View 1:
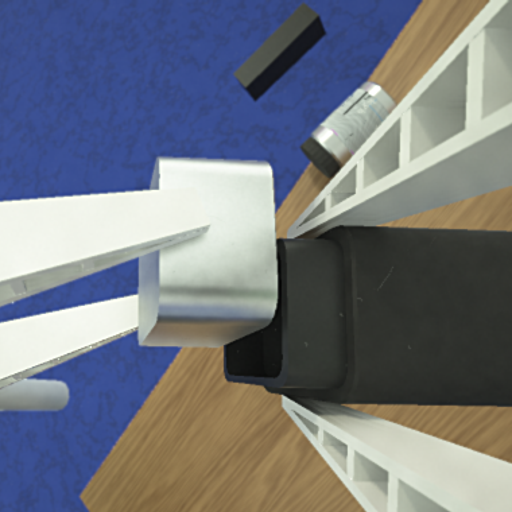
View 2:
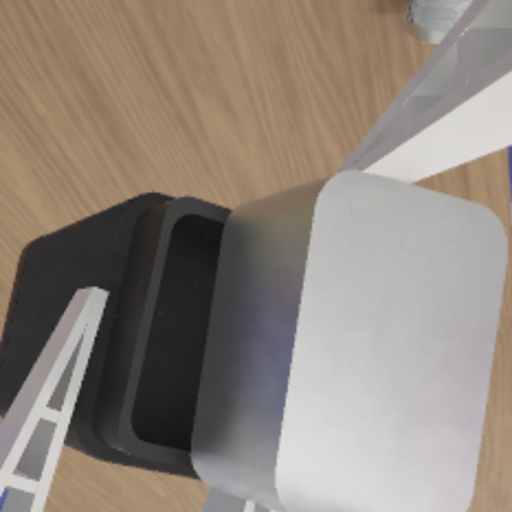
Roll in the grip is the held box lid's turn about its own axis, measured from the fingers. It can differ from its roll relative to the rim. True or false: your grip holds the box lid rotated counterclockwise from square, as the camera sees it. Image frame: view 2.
False
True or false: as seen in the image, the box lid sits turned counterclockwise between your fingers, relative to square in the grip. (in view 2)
False
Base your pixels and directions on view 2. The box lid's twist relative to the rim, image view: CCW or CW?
CCW
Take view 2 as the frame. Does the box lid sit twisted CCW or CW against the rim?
It sits twisted 4° CCW.
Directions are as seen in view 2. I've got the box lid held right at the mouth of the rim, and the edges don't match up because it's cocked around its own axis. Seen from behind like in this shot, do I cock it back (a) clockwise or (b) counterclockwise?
a
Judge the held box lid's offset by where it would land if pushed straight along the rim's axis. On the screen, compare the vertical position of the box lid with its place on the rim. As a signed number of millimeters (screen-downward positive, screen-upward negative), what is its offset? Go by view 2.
+2.1 mm
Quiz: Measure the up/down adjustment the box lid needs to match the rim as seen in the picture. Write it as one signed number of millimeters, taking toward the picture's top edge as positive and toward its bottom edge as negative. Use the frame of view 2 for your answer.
+2.1 mm
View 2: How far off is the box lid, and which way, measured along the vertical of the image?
2.1 mm toward the bottom
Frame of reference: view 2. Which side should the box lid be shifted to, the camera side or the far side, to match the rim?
The camera side, 14.9 mm.
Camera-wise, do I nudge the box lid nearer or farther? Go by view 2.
nearer
